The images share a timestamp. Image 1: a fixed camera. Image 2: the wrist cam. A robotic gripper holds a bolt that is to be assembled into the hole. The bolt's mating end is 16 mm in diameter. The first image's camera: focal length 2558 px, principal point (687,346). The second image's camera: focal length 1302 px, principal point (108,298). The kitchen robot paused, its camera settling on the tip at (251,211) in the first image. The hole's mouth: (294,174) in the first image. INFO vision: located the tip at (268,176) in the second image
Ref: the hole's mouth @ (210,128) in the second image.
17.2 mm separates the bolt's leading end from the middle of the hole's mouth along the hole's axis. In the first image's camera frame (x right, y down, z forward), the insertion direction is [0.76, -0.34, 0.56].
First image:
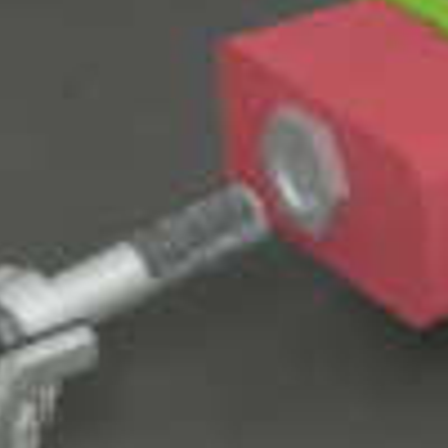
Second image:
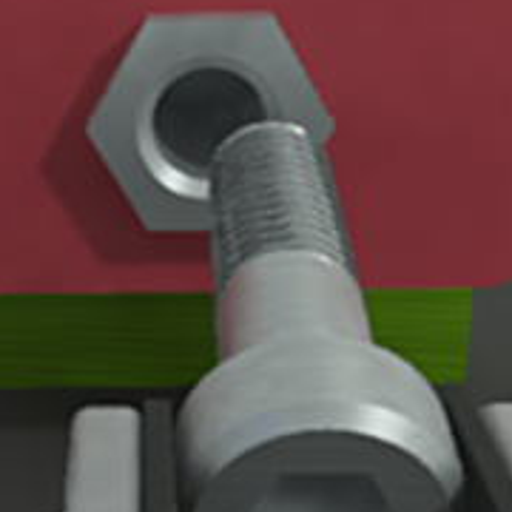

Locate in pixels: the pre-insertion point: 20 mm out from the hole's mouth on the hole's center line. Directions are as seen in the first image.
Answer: (227,198)
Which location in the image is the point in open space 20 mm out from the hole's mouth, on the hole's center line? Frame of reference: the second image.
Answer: (218,169)
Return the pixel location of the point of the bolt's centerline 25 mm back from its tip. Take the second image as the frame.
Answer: (283,273)
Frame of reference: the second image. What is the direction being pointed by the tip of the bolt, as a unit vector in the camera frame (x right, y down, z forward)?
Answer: [0.04, -0.52, 0.86]
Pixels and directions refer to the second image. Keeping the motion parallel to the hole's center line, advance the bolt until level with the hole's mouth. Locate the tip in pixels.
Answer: (257,140)
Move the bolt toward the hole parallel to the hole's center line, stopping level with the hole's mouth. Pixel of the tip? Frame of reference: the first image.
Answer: (309,191)
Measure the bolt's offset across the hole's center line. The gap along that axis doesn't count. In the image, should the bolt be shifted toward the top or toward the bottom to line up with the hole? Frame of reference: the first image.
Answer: Toward the top
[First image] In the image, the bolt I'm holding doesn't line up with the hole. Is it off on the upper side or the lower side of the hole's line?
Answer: lower
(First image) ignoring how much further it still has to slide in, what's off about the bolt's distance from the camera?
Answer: it's too close
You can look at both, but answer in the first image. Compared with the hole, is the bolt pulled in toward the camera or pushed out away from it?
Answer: Pulled in
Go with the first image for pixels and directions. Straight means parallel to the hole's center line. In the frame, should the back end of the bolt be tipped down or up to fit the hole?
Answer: up
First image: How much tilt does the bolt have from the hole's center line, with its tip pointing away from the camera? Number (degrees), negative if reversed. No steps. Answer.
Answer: -6
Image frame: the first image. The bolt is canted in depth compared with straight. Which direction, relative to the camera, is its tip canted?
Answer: Toward the camera
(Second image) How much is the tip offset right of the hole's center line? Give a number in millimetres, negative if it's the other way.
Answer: 6.0
